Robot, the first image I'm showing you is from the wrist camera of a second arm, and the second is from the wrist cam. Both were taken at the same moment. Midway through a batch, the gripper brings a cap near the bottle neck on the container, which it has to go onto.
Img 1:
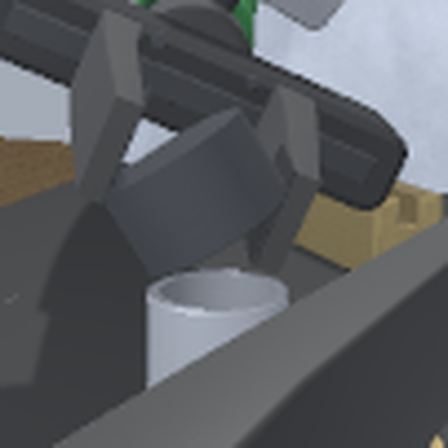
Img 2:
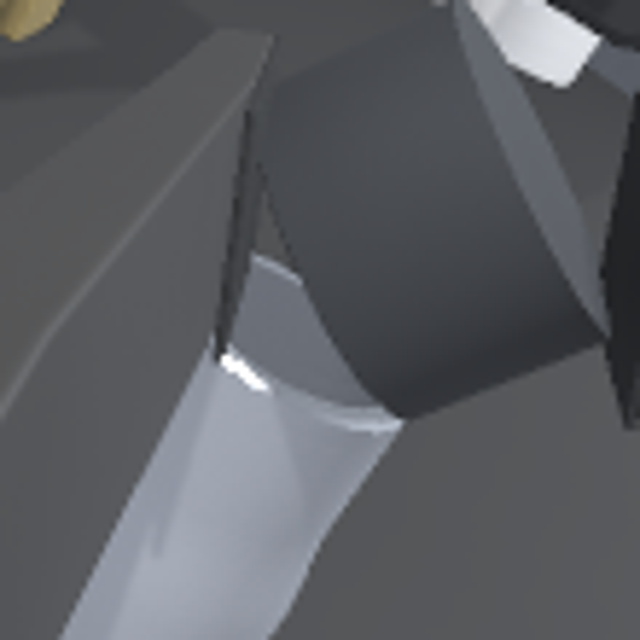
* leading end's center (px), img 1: (219, 231)
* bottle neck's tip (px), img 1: (218, 289)
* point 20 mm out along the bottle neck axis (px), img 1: (218, 202)
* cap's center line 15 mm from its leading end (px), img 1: (185, 176)
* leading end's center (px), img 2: (338, 252)
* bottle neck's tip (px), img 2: (286, 327)
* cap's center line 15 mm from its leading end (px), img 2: (473, 192)
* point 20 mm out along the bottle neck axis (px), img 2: (386, 176)
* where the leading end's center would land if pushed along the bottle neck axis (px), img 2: (277, 344)
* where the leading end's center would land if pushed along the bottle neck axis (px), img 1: (219, 282)
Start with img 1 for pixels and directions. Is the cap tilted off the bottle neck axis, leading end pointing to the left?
no
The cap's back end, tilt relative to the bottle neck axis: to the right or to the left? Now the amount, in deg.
31° left
